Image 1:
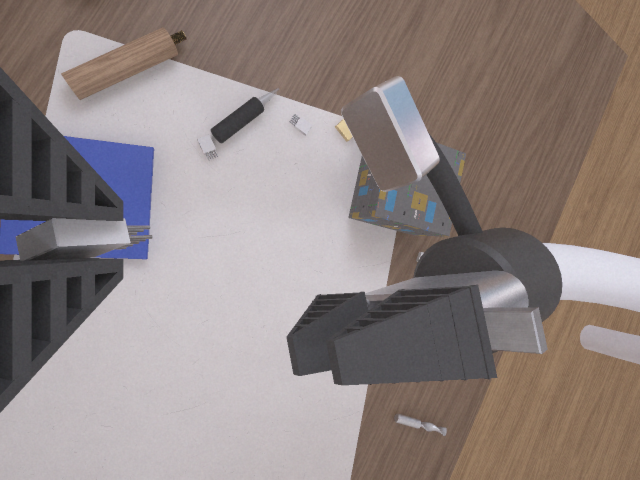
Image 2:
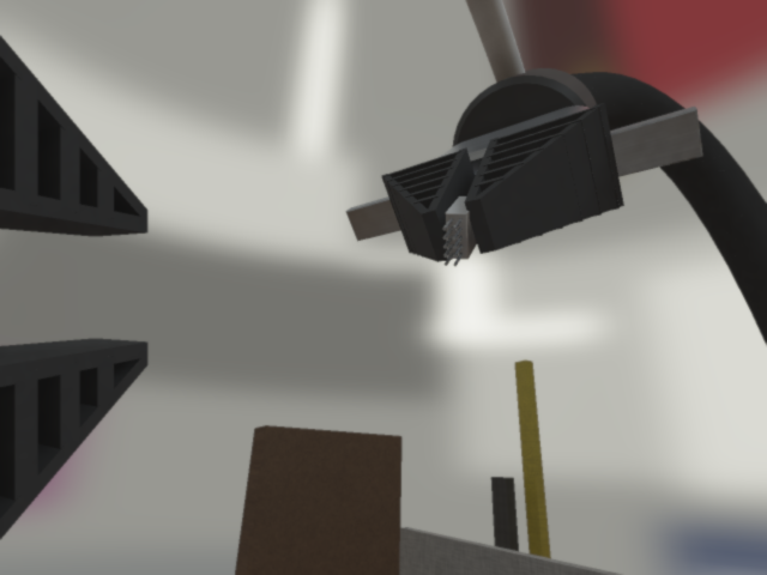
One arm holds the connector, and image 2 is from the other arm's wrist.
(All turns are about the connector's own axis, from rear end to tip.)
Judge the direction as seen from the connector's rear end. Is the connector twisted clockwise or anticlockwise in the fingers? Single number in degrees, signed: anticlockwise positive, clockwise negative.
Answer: 16
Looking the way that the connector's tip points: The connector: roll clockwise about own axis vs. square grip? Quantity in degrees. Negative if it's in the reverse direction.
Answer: -16
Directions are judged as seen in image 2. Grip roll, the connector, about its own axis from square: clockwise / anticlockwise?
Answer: Clockwise
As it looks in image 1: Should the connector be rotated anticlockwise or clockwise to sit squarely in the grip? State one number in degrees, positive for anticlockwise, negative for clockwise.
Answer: -16
